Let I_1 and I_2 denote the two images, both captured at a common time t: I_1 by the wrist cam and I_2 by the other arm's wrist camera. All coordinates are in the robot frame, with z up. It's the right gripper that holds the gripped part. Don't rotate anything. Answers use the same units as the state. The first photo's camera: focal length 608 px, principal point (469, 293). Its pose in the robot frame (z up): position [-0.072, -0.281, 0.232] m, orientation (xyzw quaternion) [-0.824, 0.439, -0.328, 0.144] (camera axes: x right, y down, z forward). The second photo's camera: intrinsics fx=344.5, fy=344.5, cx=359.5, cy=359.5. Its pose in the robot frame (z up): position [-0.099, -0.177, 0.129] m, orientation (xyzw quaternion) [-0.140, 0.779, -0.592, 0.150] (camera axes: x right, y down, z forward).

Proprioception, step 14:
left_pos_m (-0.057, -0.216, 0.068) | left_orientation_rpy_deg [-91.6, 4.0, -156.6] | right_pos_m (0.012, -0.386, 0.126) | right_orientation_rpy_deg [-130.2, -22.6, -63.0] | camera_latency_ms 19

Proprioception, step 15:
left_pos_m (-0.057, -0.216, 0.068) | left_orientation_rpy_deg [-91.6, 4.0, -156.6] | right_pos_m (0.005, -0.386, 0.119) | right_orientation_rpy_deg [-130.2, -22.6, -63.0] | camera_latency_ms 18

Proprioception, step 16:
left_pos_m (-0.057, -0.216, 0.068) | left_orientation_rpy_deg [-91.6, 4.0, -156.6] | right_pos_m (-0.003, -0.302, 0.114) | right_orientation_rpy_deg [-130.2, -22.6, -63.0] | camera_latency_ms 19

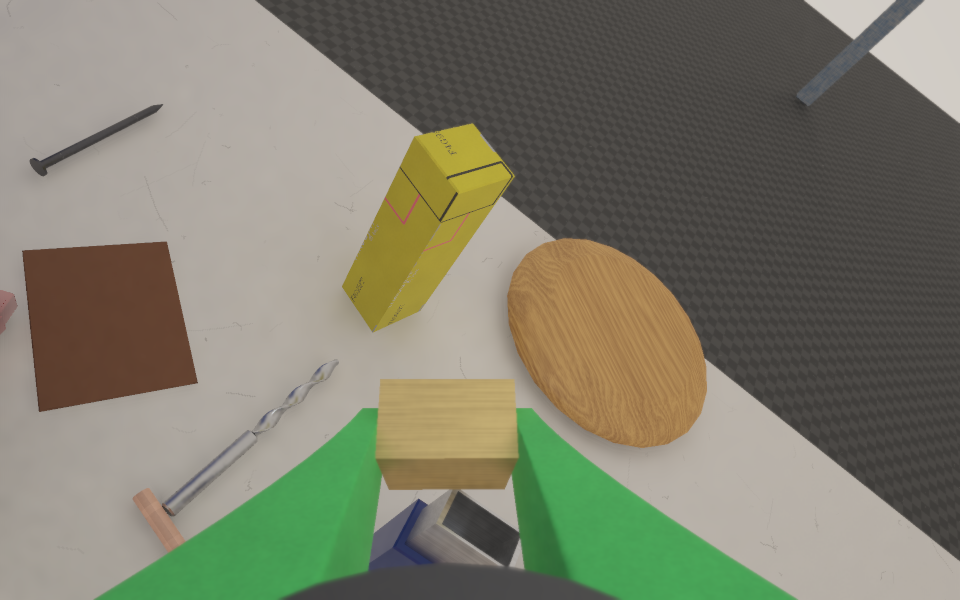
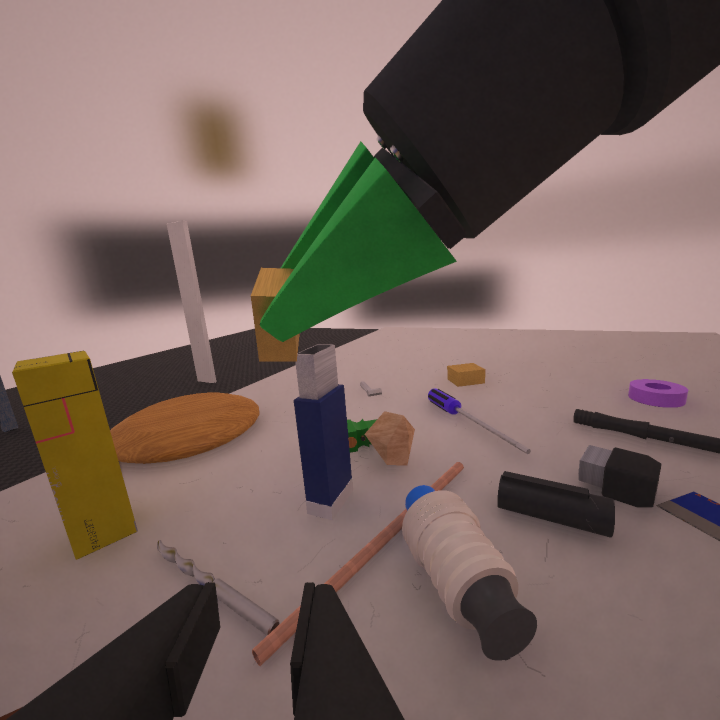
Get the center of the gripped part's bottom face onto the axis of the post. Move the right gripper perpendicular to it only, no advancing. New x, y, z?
(-0.011, -0.320, 0.114)
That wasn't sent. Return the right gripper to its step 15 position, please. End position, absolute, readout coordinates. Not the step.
(0.005, -0.386, 0.119)
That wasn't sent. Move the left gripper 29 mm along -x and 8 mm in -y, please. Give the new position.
(-0.086, -0.224, 0.068)
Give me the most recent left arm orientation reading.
[-91.6, 4.0, -156.6]
